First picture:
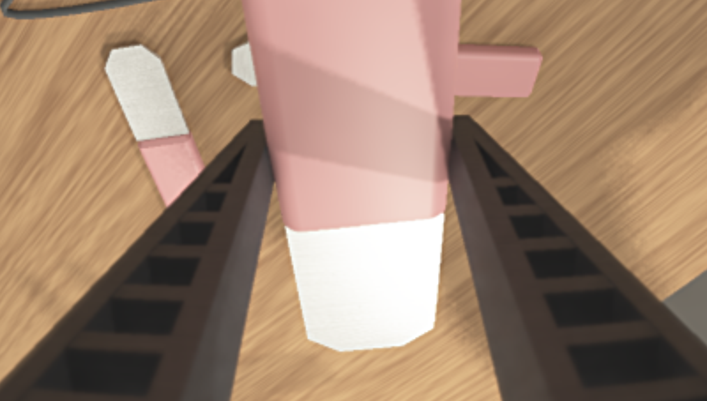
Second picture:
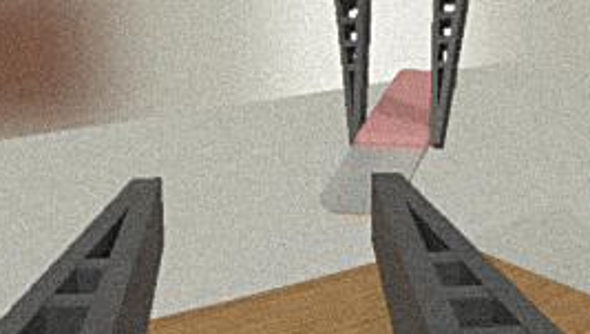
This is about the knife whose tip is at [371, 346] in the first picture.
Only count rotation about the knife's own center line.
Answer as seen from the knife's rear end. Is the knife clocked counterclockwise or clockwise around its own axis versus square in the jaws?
counterclockwise

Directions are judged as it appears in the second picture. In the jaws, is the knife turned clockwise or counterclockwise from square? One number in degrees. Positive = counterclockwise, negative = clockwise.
-4
